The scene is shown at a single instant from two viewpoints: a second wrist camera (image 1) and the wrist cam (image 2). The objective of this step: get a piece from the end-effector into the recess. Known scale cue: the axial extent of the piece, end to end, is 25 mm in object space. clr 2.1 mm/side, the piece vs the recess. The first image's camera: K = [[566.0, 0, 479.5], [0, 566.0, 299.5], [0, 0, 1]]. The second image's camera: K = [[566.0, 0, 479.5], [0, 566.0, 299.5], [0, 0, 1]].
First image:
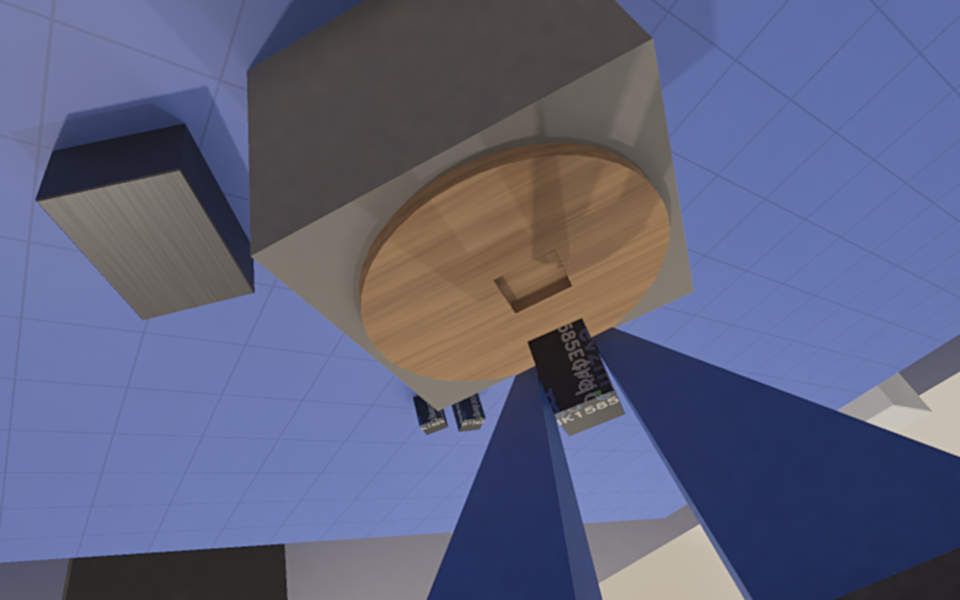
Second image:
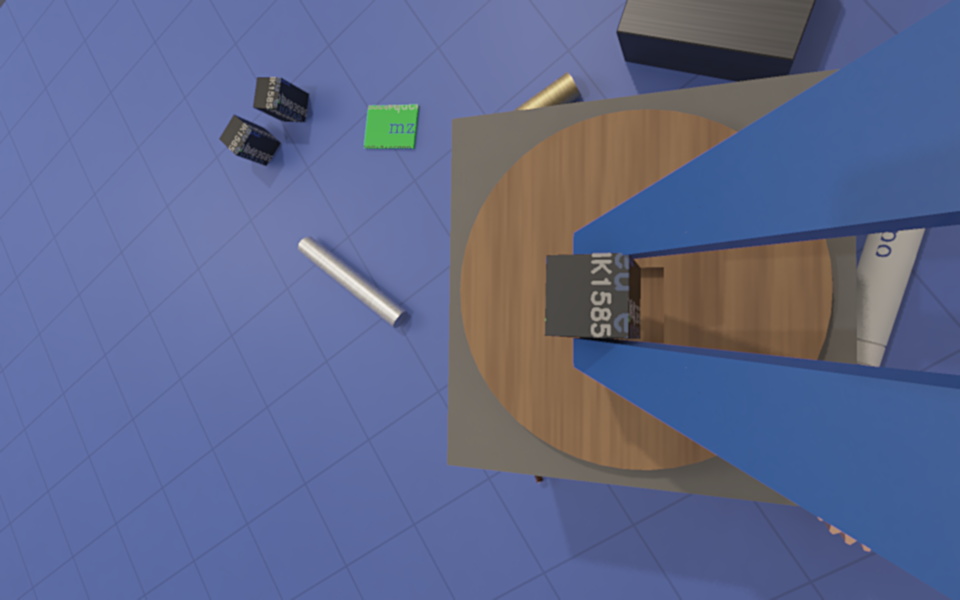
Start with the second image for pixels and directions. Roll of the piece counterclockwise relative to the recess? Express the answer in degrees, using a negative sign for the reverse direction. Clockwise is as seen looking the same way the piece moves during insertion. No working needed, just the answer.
0
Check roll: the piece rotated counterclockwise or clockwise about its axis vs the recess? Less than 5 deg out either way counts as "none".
none
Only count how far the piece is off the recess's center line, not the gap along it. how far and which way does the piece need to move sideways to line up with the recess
2.0 mm right
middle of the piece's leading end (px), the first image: [562, 343]
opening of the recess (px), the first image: [534, 283]
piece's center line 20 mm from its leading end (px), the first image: [584, 400]
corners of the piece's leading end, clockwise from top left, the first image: [526, 341], [582, 317], [595, 344], [544, 366]
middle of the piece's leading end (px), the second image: [604, 303]
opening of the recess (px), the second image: [624, 305]
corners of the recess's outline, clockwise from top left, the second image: [587, 268], [664, 266], [664, 343], [587, 341]
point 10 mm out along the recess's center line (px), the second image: [620, 304]
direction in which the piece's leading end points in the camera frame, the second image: [0.36, 0.07, 0.93]
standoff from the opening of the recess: 23.7 mm
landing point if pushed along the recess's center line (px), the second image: [617, 305]
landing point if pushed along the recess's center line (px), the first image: [536, 286]
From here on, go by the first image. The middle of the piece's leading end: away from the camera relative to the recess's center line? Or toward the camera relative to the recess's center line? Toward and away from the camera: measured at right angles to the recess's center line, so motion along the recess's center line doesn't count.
away
